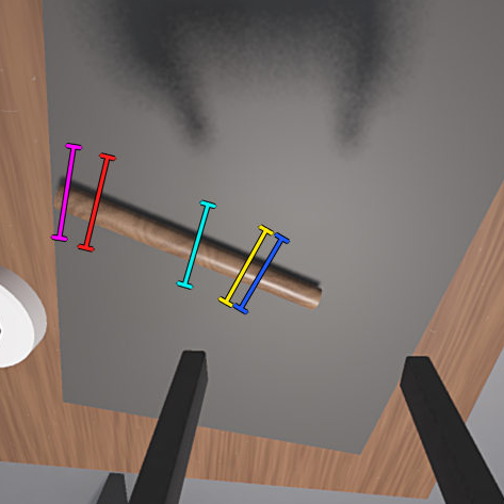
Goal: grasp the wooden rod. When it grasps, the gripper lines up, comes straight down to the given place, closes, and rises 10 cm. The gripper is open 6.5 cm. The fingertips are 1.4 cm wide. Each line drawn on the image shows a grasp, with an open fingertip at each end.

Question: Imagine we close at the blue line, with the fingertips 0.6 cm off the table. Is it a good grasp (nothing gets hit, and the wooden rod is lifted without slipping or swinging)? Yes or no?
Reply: Yes
